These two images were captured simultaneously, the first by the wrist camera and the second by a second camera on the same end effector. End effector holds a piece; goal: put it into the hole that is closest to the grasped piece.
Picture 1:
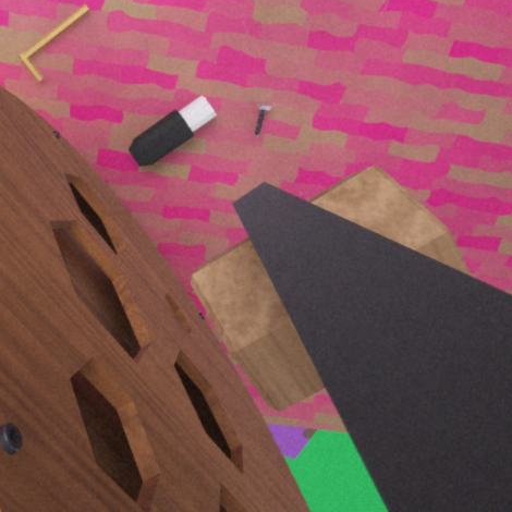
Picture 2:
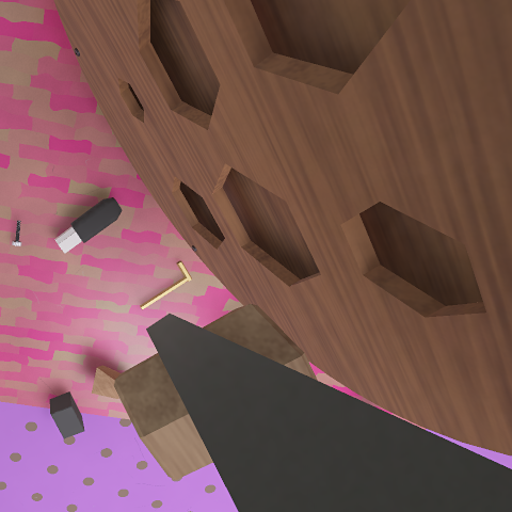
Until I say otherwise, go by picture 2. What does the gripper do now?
Tilt the piece's back end 2.3° toward the bottom of the picture, pivoting on its leading end. Shift the piece 3.0 mm toward the top of the picture and 3.7 mm to the near side. Then guide it straight in.
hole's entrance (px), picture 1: (117, 427)
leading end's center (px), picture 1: (227, 335)
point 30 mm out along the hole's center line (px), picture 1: (246, 352)
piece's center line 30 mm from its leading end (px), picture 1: (373, 251)
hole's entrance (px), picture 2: (403, 262)
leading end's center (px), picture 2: (280, 350)
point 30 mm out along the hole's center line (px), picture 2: (271, 340)
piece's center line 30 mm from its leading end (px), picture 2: (166, 410)
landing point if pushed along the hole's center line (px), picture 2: (406, 278)
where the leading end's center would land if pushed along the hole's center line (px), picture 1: (103, 409)
